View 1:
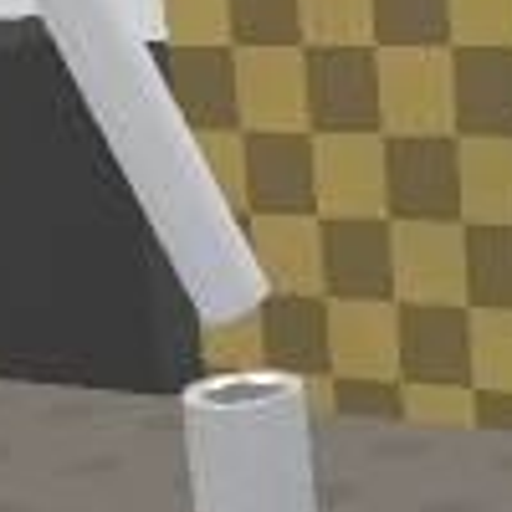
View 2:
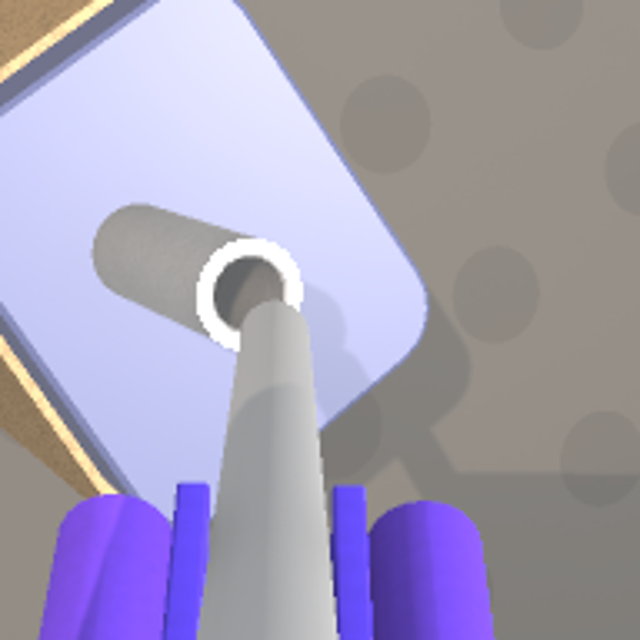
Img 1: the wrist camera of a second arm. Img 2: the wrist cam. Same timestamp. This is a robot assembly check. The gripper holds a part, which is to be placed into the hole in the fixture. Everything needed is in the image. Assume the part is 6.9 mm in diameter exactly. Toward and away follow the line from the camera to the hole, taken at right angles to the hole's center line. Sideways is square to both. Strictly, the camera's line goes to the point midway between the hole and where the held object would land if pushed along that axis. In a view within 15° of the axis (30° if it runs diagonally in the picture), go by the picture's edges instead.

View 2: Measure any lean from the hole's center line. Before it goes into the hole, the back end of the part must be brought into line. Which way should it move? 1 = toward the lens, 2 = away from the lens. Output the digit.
2

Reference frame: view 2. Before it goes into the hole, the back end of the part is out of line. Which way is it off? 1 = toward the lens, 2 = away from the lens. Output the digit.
1

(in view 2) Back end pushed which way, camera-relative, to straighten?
Away from the camera.

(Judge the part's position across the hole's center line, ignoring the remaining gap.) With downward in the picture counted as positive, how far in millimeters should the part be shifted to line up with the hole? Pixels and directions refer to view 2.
-3 mm

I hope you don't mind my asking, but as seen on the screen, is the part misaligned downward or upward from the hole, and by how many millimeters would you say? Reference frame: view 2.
Downward, 3 mm

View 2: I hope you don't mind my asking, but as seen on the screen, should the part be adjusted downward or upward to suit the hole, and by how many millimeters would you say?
Upward, 3 mm
